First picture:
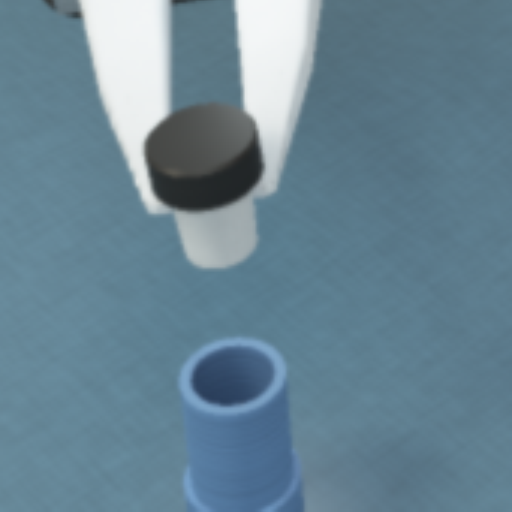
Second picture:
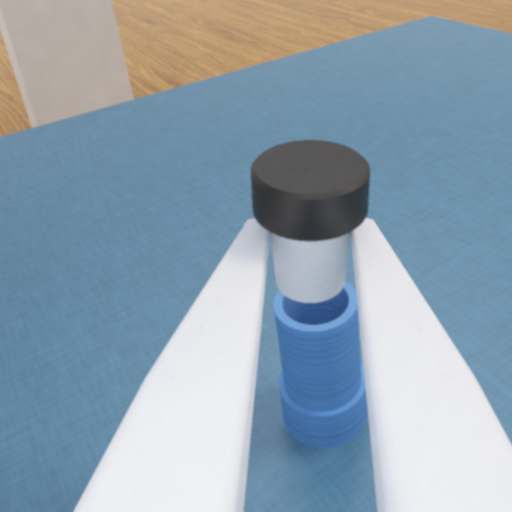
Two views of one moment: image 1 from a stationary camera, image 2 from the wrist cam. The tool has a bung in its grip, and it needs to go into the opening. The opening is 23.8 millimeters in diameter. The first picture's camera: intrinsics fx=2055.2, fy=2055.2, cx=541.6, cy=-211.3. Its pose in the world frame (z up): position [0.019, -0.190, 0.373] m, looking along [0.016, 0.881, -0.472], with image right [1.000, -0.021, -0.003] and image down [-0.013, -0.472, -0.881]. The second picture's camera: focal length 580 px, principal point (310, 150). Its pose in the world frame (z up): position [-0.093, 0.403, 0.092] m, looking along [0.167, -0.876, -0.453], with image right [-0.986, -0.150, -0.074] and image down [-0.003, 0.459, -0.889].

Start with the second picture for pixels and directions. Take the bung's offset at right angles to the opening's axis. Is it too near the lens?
Yes

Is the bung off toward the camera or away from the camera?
toward the camera

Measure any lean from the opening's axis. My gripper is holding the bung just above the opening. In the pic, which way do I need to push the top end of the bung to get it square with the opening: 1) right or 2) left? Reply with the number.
2

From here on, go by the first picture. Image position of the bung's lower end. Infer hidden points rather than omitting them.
(221, 244)

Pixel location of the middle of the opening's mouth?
(232, 375)

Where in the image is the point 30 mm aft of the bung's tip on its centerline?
(205, 161)

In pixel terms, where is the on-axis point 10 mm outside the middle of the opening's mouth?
(230, 348)

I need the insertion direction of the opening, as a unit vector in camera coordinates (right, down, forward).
[0.00, 0.88, 0.47]

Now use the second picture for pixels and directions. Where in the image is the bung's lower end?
(310, 279)

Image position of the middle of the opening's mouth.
(315, 300)

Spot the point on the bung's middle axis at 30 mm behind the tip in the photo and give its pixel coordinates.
(310, 193)

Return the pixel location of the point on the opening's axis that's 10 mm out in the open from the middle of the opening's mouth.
(313, 278)

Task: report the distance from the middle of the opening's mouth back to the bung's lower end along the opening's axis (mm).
28.6 mm

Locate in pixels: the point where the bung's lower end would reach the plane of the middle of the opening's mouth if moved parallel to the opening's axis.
(316, 349)

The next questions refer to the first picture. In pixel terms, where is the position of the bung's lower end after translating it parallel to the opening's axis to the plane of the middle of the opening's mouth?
(228, 319)

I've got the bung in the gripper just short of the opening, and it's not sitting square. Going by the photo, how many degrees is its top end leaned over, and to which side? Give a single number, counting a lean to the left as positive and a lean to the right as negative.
4°

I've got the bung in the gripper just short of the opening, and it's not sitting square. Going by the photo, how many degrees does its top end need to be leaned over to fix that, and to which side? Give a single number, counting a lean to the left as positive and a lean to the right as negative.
-4°
